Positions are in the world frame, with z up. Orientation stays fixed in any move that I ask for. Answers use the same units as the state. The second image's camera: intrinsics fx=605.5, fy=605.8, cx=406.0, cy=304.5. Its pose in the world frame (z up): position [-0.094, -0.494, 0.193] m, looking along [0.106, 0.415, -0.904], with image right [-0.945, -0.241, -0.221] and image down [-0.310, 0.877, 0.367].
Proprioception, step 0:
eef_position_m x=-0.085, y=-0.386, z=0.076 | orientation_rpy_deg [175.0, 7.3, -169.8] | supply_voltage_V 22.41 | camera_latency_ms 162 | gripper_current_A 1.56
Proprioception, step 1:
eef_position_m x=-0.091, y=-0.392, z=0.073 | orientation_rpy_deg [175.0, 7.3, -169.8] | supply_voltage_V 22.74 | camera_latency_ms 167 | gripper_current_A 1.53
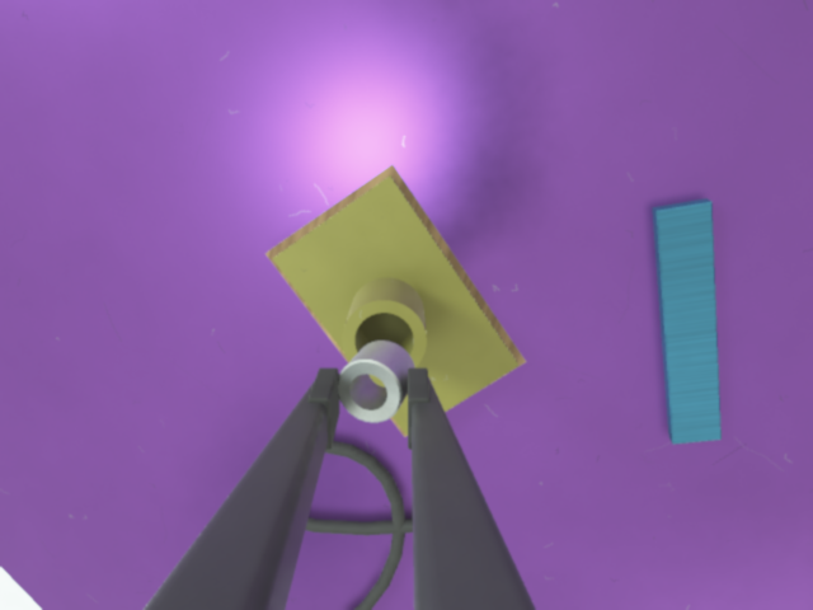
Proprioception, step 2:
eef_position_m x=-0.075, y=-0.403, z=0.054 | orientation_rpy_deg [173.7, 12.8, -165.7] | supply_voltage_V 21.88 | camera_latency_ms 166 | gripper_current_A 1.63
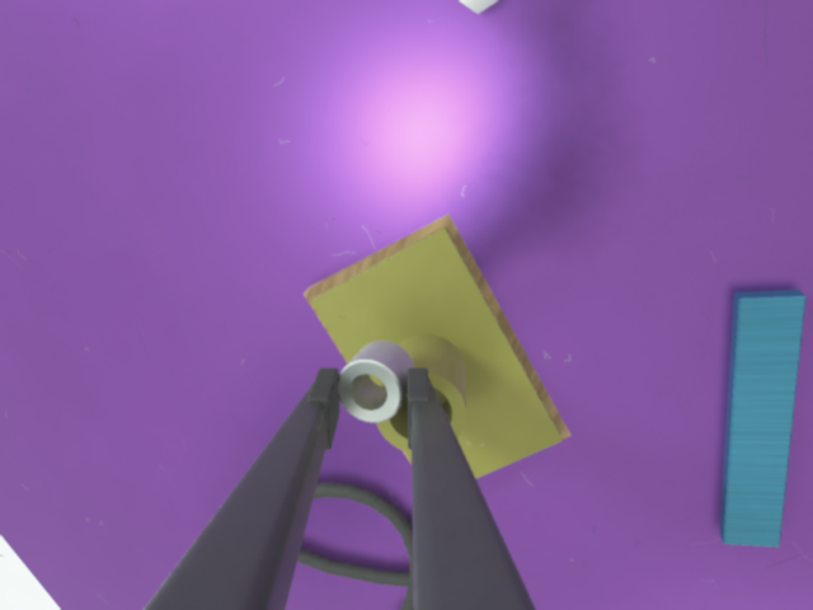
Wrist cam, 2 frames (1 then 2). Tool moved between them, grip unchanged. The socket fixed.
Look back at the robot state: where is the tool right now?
x=-0.075, y=-0.403, z=0.054
